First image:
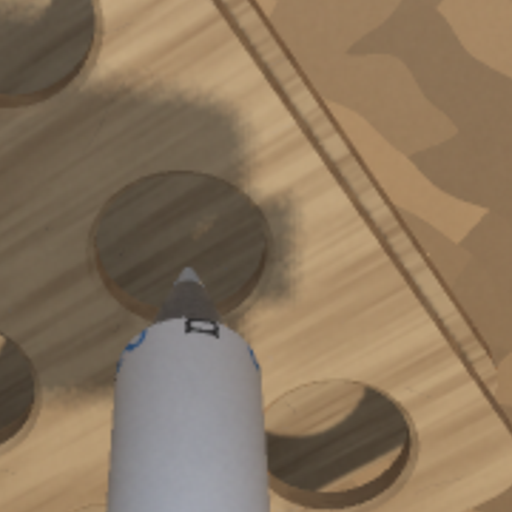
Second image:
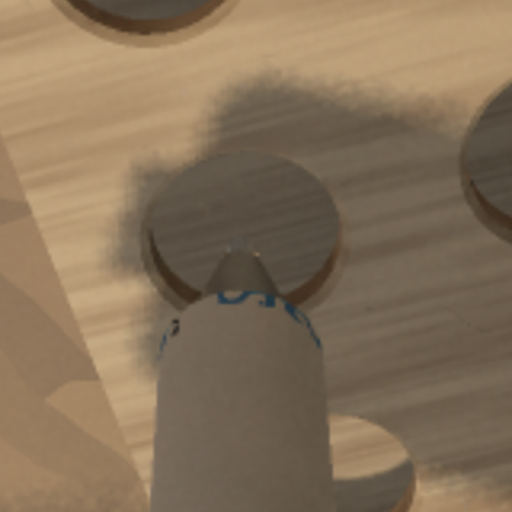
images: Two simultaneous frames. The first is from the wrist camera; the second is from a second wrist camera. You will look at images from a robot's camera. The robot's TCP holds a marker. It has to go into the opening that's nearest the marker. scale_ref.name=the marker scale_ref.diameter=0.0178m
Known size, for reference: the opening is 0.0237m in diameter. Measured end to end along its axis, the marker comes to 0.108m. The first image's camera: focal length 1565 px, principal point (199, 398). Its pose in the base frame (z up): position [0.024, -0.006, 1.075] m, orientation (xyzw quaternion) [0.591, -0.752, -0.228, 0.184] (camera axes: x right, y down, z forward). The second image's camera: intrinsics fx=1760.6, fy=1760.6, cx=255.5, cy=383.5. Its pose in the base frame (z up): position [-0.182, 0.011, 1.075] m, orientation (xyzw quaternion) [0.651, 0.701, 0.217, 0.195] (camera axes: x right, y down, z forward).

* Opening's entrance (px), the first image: (180, 256)
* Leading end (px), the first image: (188, 273)
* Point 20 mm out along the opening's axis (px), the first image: (180, 333)
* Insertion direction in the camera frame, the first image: [-0.01, -0.56, 0.83]
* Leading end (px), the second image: (240, 242)
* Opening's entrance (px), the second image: (245, 242)
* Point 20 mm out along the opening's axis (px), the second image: (246, 329)
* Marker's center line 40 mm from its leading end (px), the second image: (241, 434)
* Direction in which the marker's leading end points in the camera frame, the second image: [-0.01, -0.56, 0.83]
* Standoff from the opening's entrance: 3 mm
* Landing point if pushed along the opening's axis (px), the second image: (240, 232)
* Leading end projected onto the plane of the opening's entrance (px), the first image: (188, 263)
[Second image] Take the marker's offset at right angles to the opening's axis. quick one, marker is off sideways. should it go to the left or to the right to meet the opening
to the right
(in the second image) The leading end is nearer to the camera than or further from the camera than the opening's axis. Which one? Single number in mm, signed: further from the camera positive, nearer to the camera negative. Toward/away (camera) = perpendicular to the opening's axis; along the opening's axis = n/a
-1
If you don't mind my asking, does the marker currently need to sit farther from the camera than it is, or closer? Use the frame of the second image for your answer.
farther
